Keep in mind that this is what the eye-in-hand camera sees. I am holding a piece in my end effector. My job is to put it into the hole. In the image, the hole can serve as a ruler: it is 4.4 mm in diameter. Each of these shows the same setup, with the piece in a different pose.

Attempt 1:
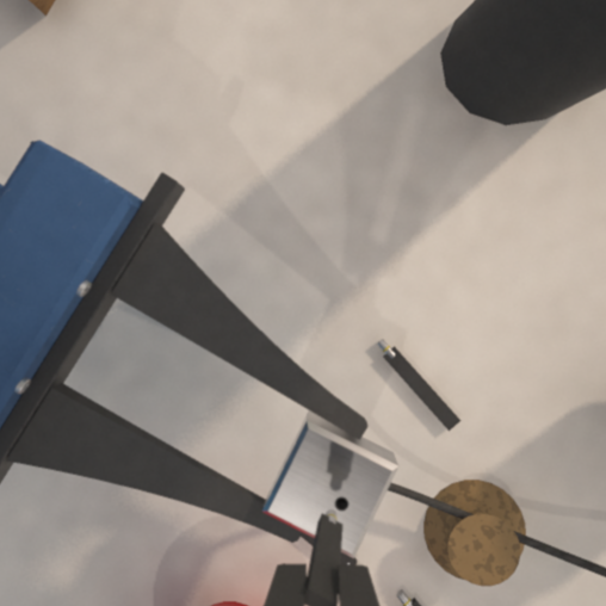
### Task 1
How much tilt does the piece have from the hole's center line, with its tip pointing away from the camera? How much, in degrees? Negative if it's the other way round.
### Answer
+4
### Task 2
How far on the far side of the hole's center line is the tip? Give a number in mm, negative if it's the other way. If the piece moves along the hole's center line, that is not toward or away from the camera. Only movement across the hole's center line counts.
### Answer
-0.1
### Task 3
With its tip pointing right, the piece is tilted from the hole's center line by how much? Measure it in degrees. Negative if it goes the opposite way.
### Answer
+3
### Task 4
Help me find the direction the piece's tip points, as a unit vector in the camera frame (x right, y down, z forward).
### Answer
[0.08, 0.08, 0.99]

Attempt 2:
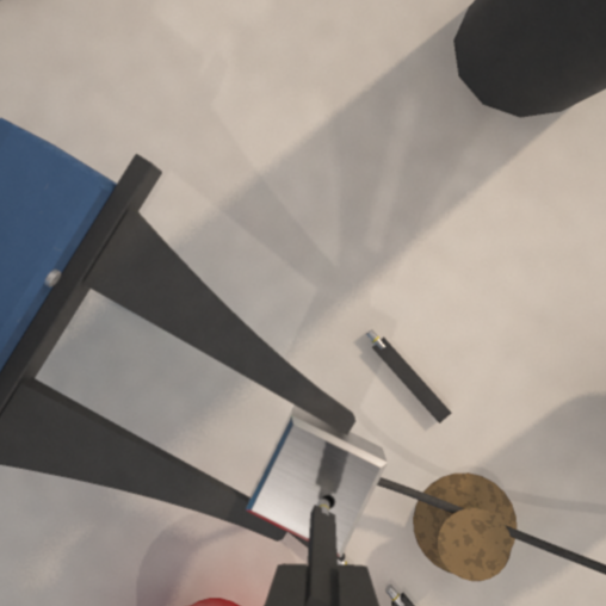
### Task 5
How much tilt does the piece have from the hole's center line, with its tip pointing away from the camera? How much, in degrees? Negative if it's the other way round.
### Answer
0
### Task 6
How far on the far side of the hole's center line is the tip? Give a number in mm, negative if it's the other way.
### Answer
0.0
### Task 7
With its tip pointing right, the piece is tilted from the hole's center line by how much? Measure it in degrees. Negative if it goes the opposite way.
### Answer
0
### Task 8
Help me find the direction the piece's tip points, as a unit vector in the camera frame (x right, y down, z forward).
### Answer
[0.01, 0.00, 1.00]

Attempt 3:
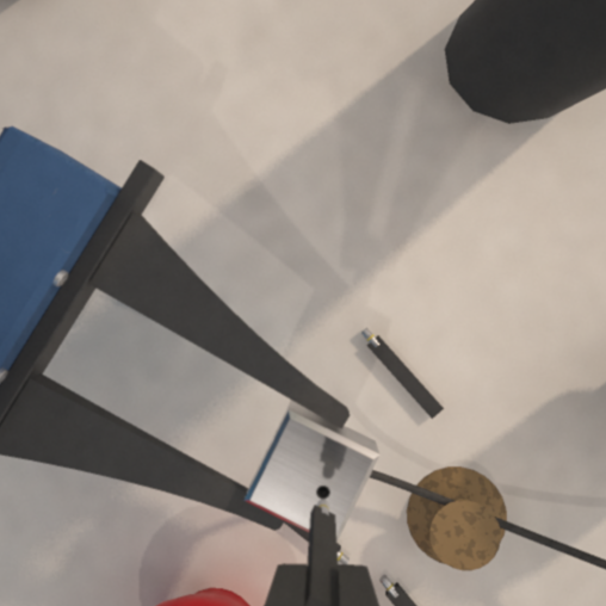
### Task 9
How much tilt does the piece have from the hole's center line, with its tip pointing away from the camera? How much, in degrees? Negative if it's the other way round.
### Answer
0
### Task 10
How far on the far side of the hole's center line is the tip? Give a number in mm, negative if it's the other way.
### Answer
0.0
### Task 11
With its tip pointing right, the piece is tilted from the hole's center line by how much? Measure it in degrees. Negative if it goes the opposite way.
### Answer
0
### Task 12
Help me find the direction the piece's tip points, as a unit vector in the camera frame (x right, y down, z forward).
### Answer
[0.01, 0.00, 1.00]

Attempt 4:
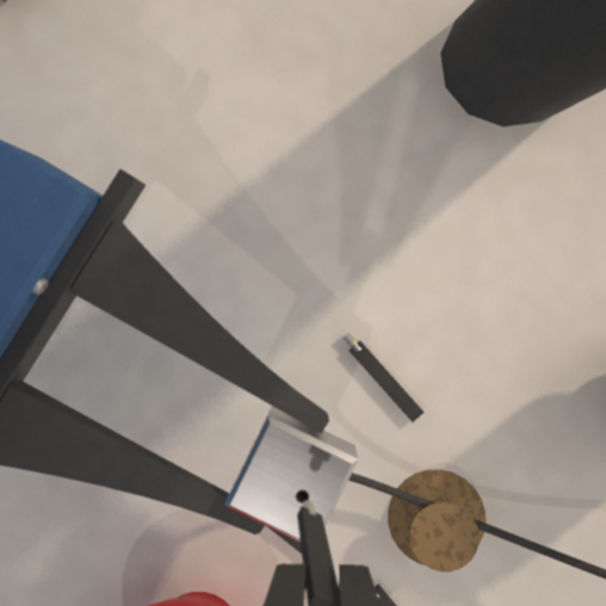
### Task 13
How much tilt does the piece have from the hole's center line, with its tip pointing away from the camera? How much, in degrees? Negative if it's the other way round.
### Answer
+1
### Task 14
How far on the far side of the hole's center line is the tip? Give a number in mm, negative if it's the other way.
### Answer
-2.2
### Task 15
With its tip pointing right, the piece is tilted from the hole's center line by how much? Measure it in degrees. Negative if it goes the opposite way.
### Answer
-5
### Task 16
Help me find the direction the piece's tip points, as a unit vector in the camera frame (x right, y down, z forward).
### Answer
[-0.10, 0.00, 1.00]

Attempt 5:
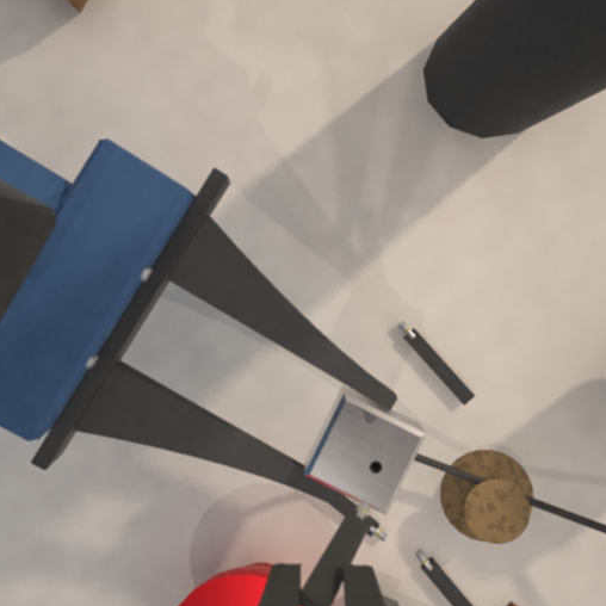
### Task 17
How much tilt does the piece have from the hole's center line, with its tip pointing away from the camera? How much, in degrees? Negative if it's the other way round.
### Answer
+4
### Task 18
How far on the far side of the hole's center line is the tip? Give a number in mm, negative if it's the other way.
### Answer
+0.5
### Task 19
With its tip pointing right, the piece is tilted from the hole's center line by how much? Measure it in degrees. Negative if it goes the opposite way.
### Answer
+17
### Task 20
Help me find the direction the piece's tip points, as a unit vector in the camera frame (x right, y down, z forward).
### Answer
[0.32, 0.00, 0.95]

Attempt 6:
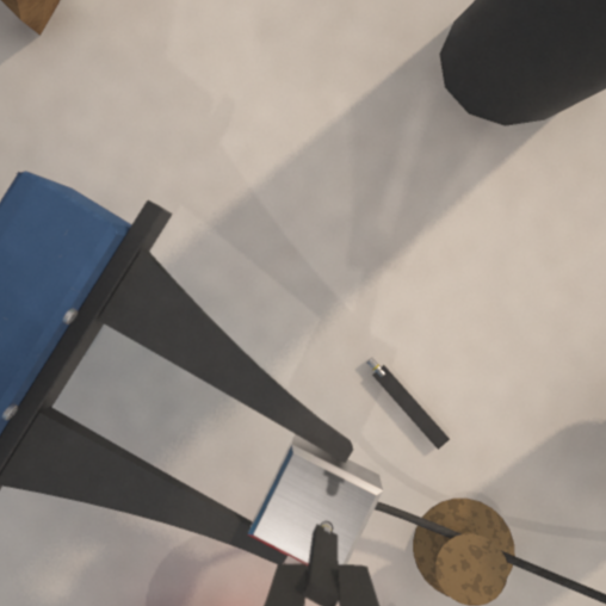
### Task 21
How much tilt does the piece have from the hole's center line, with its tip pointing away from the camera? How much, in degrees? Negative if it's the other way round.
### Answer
+10
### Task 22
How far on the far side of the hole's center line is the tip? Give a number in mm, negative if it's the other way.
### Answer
-4.8
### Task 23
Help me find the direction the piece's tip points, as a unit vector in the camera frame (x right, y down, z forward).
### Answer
[0.03, 0.19, 0.98]

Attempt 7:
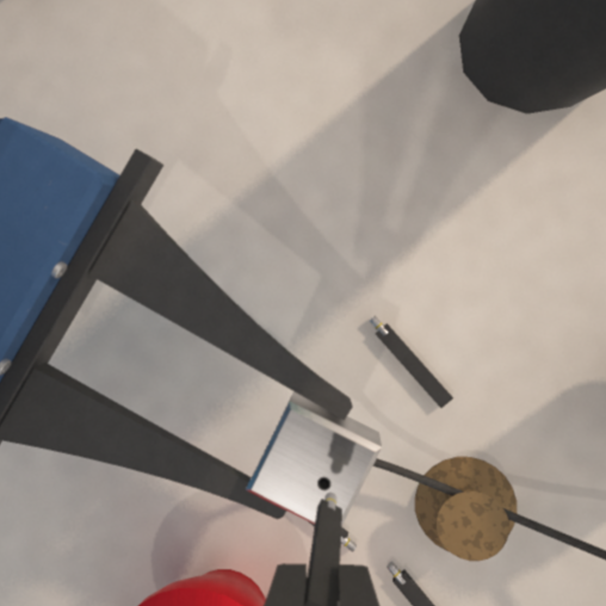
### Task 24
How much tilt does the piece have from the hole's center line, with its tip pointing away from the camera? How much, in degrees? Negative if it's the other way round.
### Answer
-1
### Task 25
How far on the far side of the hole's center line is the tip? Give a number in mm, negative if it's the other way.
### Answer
+0.3
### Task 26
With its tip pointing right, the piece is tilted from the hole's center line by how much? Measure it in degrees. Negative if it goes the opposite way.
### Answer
0
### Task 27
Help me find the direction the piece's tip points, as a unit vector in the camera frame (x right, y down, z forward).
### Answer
[0.07, -0.07, 0.99]

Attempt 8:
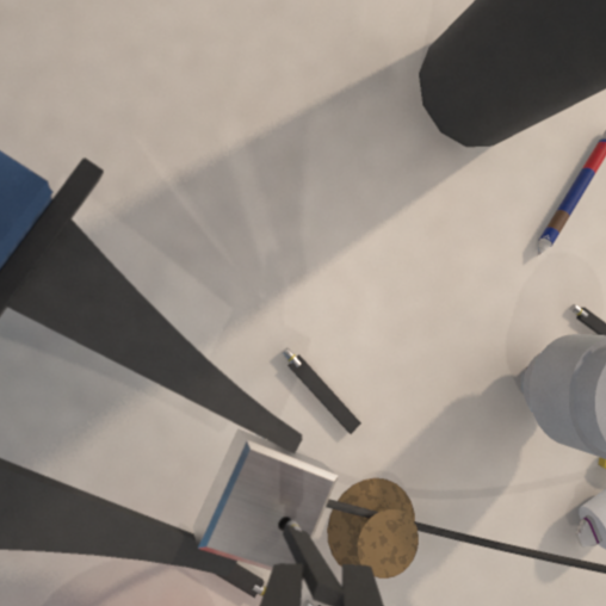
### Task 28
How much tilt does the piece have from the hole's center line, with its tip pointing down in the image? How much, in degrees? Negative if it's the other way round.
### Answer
+8
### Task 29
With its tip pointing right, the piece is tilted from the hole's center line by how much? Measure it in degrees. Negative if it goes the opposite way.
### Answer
+8
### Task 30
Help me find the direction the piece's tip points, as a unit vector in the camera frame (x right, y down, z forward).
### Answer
[-0.22, 0.17, 0.96]
